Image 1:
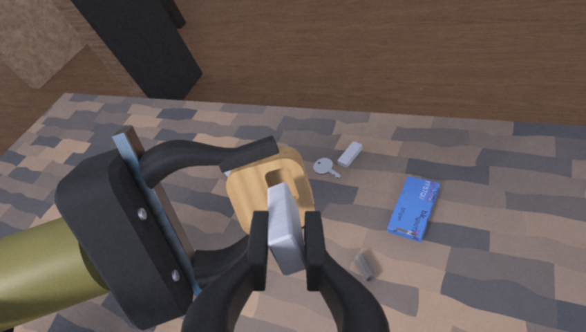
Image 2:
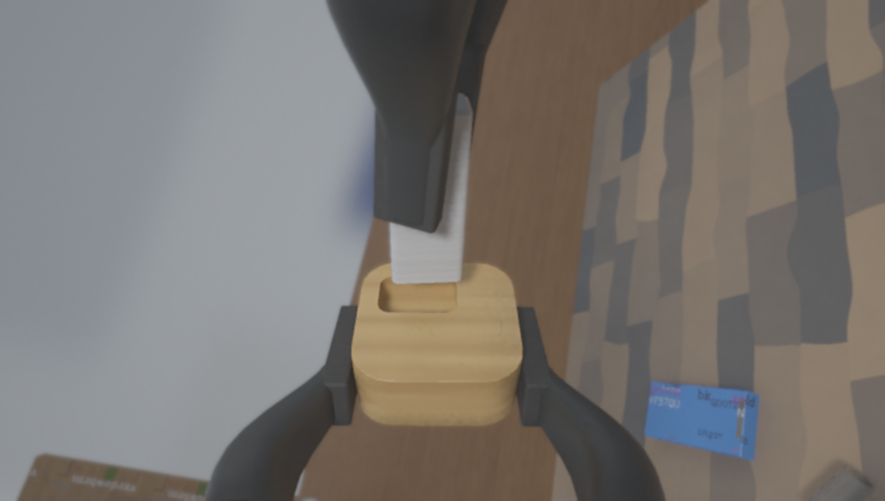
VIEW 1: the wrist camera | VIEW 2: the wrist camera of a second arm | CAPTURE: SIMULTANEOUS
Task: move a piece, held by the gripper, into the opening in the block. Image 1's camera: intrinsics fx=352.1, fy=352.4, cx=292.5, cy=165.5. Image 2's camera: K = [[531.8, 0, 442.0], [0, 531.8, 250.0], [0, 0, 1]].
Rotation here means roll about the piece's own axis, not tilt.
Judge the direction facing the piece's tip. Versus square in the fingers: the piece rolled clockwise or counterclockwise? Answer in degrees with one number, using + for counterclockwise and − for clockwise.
-22

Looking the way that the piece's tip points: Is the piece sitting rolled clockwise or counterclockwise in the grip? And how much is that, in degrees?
22° counterclockwise
